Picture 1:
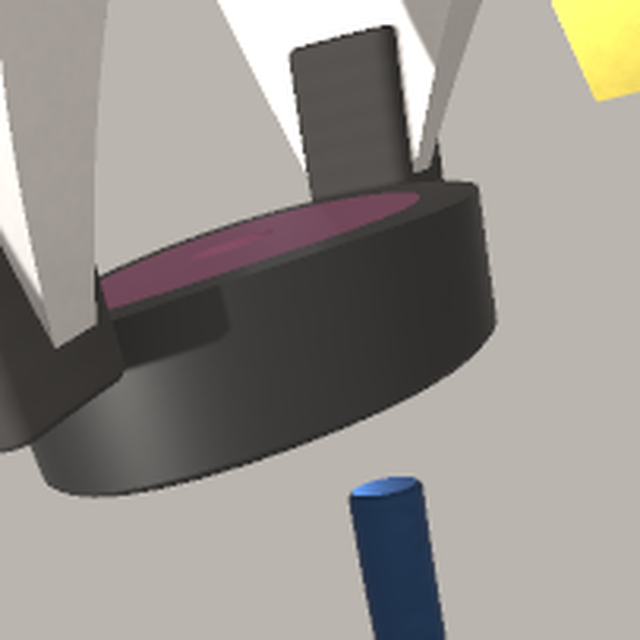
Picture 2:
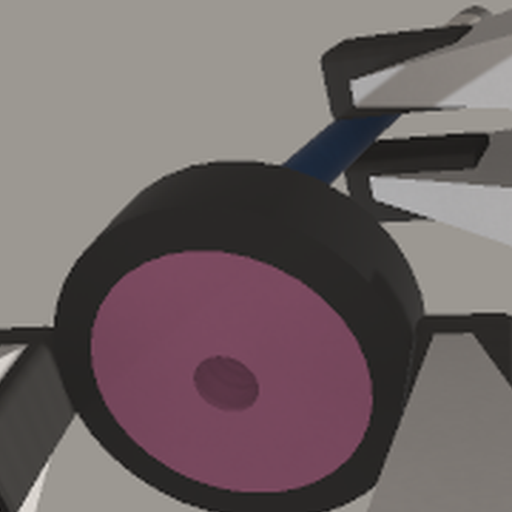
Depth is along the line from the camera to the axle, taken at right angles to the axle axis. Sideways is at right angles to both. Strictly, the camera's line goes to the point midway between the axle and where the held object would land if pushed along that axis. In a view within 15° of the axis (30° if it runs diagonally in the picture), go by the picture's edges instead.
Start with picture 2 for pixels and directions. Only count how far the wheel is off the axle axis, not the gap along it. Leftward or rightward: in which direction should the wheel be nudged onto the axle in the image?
Leftward

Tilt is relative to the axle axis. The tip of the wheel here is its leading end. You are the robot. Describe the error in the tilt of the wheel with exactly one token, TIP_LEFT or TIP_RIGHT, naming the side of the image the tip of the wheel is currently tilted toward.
TIP_LEFT

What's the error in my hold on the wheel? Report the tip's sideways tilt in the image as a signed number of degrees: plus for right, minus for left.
-8°

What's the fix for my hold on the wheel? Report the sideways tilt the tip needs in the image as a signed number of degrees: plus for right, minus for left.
8°

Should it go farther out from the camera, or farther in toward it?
Farther in toward the camera, 7 mm.

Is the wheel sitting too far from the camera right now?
Yes

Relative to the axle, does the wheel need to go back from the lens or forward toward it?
Forward toward the lens, 7 mm.

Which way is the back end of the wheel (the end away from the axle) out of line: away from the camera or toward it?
Toward it

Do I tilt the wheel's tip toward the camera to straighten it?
Yes.

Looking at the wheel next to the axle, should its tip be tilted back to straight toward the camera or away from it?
Its tip should be tilted back toward the camera.
